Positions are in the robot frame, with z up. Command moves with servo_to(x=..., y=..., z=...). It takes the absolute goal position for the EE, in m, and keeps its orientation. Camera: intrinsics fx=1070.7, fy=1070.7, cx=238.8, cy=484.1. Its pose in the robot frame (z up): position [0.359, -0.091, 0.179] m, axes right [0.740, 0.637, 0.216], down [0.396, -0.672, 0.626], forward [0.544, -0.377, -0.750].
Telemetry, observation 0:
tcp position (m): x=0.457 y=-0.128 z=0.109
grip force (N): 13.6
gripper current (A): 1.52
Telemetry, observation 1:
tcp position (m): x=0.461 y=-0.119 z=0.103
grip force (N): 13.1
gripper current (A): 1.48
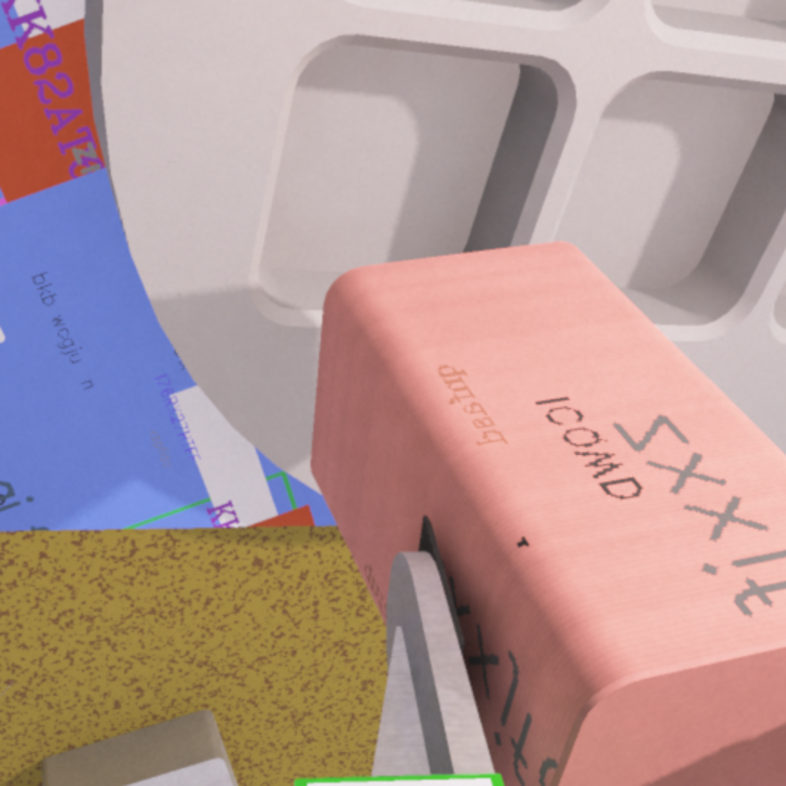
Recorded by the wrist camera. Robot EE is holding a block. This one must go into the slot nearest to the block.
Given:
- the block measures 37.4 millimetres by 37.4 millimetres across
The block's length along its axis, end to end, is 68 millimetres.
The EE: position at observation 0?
x=0.457 y=-0.128 z=0.109
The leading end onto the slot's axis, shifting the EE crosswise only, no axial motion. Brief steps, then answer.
Now at x=0.461 y=-0.119 z=0.103
Move by x=-0.007 y=0.013 z=0.000
x: 0.461 - 0.007 = 0.454
y: -0.119 + 0.013 = -0.106
z: 0.103 + 0.000 = 0.103
=> servo_to(x=0.454, y=-0.106, z=0.103)
